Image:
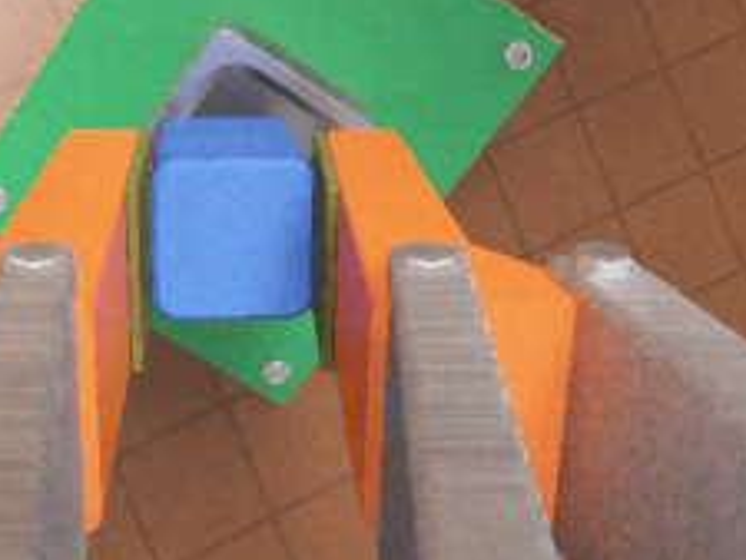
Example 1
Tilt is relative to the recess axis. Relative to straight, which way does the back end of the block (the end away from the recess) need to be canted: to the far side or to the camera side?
Far side
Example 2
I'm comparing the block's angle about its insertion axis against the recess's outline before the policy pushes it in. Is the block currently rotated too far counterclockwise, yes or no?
Yes.
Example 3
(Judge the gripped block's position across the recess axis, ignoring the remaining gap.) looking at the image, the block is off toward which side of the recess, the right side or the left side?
the left side
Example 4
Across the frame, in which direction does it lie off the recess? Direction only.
left
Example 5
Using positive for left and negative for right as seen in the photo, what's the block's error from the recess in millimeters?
+4.1 mm
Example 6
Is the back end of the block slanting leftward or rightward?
It slants rightward.
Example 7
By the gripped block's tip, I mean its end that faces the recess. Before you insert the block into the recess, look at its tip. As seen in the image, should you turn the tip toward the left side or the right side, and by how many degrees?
The right side, 2 degrees
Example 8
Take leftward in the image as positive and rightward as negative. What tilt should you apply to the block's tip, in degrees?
-2°
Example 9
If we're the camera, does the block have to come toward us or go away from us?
toward us
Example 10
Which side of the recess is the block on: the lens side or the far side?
the far side
